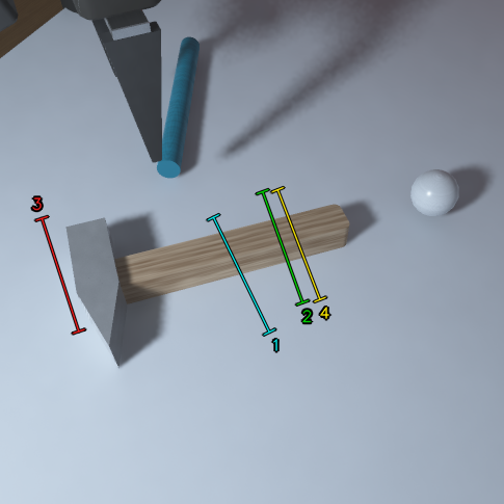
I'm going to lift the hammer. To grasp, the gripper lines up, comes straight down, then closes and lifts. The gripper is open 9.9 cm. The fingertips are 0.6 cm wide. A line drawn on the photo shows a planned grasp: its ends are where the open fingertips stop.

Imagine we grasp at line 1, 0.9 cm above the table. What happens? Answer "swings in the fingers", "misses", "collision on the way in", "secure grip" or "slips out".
swings in the fingers
